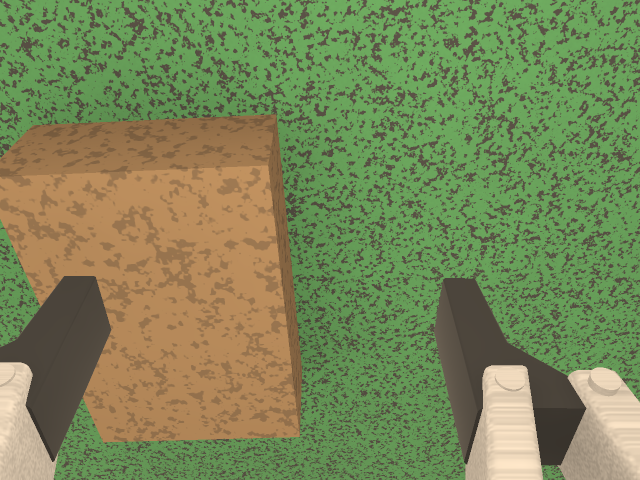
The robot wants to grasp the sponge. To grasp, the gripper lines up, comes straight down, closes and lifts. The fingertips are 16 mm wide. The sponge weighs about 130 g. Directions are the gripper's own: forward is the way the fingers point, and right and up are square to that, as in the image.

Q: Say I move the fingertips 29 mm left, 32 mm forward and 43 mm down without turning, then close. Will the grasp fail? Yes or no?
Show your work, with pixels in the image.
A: Open fingertips: (70, 337) and (304, 338)
Their height above the table: 14 mm
Way in: clear.
The fingers overlap it by 13 mm from their tips.
Width at the pads: 62 mm
Once gripped, the pads press on it head-on.
Weight: about 130 g
Center of mass: (179, 297), 16 mm horizontally from the middle of where it's gripped
The pads can hold that.
Answer: No
